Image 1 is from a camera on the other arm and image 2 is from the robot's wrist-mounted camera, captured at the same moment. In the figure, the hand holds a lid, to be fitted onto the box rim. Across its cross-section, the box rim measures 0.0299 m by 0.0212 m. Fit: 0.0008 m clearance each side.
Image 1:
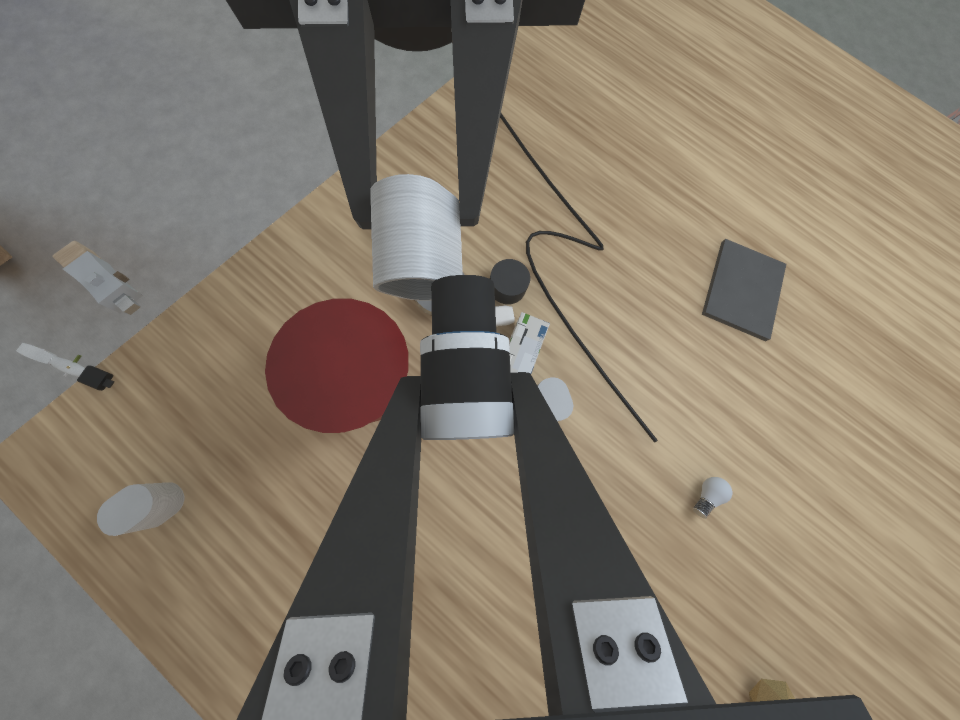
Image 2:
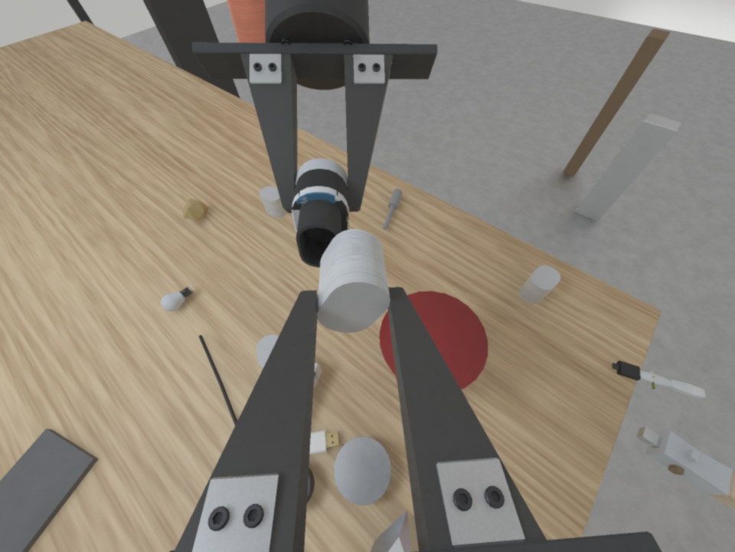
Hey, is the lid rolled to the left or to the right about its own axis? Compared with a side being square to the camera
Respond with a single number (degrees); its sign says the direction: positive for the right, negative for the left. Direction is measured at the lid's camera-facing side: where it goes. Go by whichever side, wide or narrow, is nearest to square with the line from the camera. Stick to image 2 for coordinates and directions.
30
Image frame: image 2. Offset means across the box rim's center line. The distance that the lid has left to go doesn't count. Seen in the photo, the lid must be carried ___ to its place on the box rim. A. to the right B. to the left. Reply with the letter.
B
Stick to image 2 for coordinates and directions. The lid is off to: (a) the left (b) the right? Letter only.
b
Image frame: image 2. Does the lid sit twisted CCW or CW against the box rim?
It sits twisted 30° CW.
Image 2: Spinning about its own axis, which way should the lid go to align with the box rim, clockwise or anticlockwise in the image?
It should go anticlockwise.
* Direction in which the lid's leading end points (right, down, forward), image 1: [0.05, 1.00, -0.06]
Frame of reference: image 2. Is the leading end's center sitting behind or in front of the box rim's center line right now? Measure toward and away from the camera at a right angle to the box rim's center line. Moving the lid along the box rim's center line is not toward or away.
Behind
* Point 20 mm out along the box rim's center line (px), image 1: (461, 237)
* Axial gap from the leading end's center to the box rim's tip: 2.1 mm
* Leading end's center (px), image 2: (350, 256)
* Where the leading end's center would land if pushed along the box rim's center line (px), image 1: (420, 296)
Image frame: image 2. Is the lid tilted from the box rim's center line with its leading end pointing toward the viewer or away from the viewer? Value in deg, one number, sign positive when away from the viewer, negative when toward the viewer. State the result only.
6
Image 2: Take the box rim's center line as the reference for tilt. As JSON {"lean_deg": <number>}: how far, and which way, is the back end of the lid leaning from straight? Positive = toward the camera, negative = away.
{"lean_deg": 6}
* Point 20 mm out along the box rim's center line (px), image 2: (317, 279)
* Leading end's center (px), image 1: (420, 290)
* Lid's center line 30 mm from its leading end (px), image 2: (352, 302)
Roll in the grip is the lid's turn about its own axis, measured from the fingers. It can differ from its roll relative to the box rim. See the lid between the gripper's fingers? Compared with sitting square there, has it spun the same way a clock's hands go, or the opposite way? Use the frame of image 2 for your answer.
It has spun the same way as a clock's hands, by 30°.
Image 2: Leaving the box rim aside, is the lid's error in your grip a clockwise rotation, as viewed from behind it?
Yes
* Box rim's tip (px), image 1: (462, 290)
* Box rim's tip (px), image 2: (319, 247)
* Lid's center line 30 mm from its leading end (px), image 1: (417, 209)
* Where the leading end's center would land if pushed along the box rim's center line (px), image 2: (350, 253)
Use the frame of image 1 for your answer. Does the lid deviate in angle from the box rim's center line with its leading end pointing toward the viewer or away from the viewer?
Away
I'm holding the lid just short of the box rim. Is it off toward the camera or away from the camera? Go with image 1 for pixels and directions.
It's off away from the camera.
